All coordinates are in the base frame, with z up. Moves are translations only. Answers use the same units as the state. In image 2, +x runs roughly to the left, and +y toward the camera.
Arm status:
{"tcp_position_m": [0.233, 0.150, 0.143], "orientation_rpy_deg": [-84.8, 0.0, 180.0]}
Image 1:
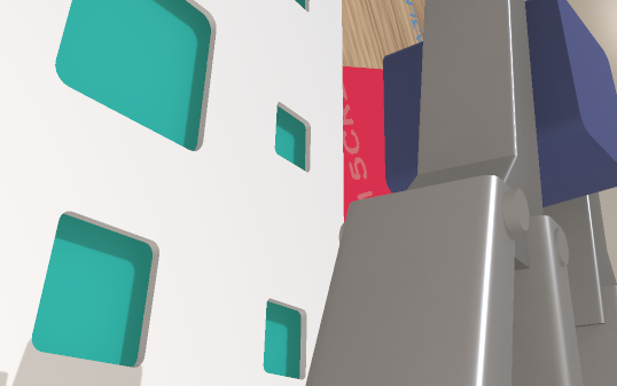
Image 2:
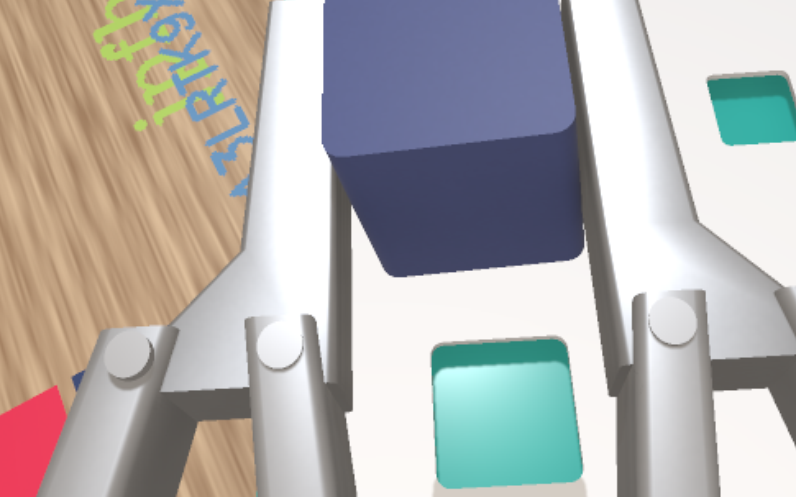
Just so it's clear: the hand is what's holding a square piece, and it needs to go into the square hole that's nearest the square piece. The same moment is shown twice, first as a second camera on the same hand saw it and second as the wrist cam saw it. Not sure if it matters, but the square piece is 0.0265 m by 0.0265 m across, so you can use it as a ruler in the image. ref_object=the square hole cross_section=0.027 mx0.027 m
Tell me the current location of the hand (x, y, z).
[0.233, 0.150, 0.143]
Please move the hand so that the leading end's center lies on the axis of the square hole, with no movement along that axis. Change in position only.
[-0.003, 0.009, 0.000]
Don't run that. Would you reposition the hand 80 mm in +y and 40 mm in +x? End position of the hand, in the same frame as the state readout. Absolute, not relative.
[0.273, 0.230, 0.143]
